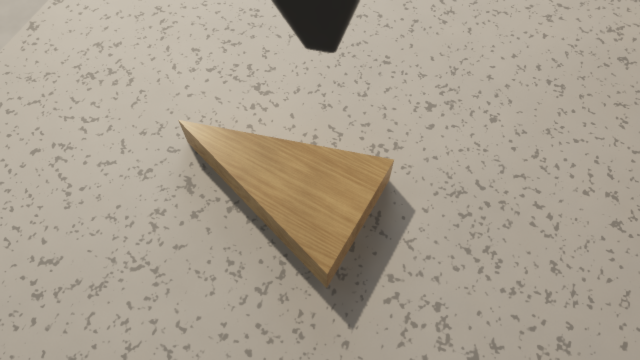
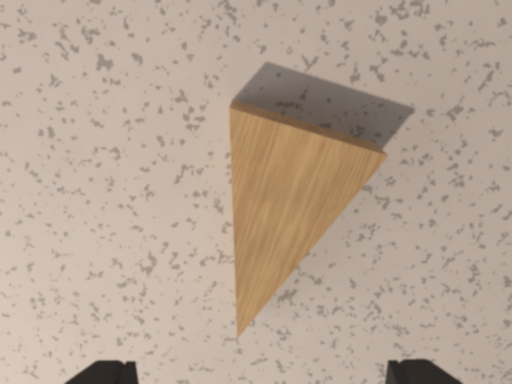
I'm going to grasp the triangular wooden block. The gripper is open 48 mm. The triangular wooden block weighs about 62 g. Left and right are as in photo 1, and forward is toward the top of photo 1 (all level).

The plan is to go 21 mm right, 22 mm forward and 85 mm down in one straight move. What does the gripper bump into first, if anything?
Nothing
